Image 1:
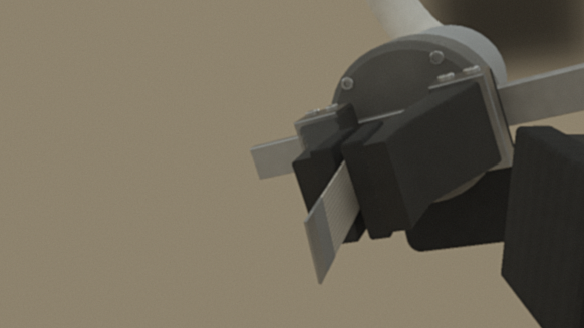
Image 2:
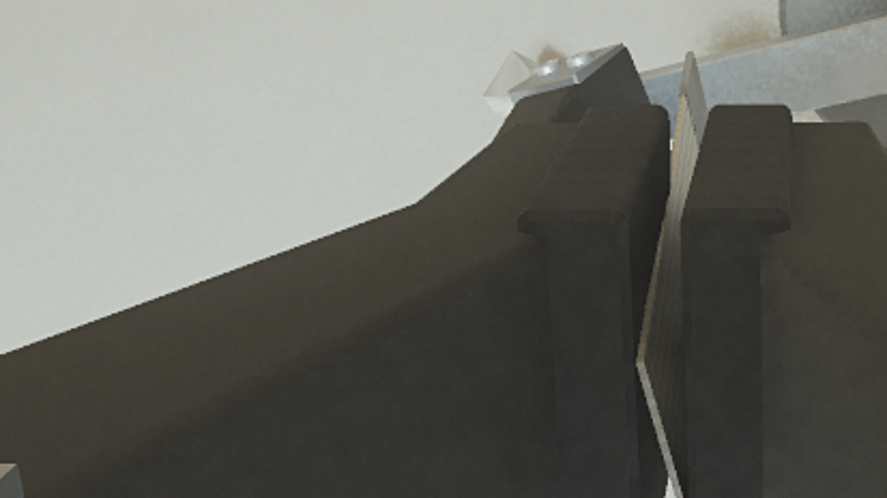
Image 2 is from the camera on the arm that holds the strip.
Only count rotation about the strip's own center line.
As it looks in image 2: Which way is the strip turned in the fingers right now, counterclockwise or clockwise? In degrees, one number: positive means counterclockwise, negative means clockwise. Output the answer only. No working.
+10.1

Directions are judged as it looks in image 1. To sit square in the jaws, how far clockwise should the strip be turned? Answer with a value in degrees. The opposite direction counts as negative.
-10.1
